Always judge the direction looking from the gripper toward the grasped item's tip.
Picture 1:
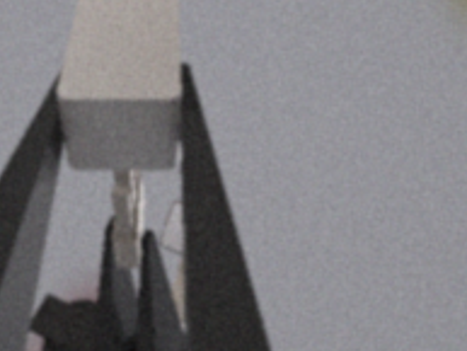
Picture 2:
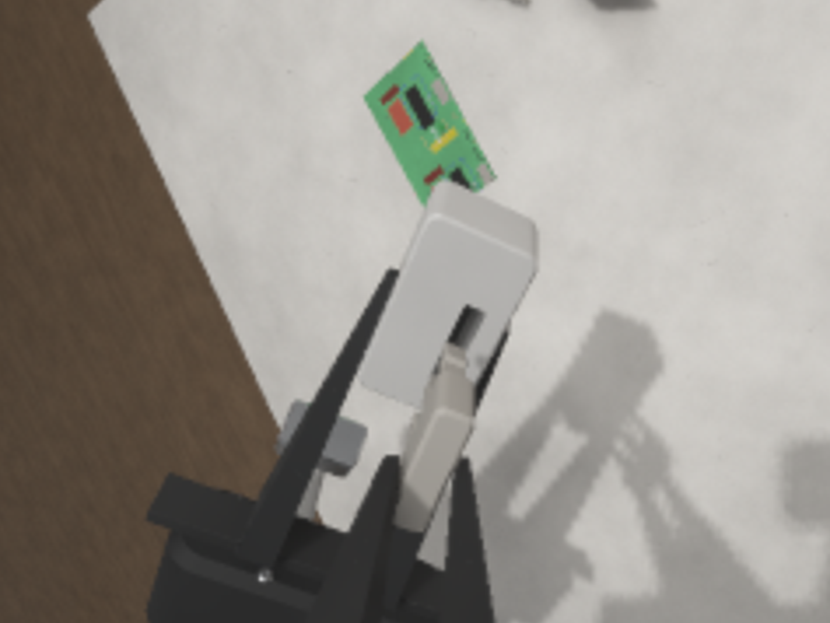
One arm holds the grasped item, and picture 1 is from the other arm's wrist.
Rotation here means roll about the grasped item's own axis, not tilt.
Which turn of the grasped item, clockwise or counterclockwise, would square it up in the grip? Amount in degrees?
counterclockwise, 23°
